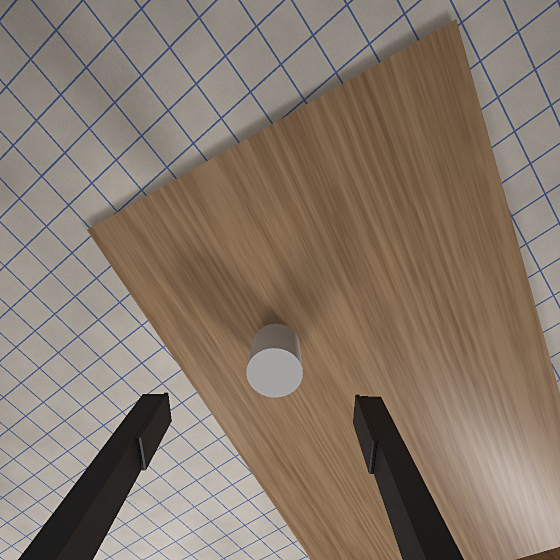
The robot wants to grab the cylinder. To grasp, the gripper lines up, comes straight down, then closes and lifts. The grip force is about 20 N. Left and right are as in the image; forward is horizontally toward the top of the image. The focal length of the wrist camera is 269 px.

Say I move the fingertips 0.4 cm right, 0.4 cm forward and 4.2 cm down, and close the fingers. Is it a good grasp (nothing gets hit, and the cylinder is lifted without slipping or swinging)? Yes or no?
Yes

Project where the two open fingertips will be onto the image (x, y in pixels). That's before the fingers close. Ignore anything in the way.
(203, 351) and (342, 353)

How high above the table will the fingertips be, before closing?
1.7 cm

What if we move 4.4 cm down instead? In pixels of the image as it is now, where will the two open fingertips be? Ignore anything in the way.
(199, 356) and (336, 357)

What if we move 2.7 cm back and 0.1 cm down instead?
(177, 449) and (349, 452)

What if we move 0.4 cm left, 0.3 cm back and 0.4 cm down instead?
(165, 404) and (342, 406)

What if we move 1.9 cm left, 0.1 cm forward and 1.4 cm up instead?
(111, 428) and (316, 430)
